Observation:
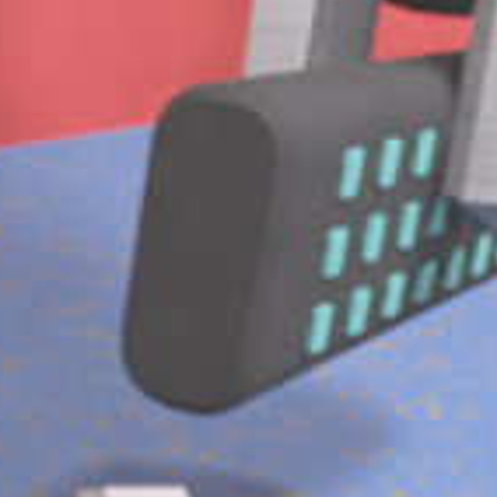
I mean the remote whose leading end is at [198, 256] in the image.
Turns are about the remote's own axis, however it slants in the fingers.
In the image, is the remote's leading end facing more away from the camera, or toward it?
toward

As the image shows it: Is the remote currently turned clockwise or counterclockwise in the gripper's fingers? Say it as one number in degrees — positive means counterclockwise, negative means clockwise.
-8

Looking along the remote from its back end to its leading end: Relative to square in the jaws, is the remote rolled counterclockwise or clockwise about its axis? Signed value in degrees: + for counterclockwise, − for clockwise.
+8
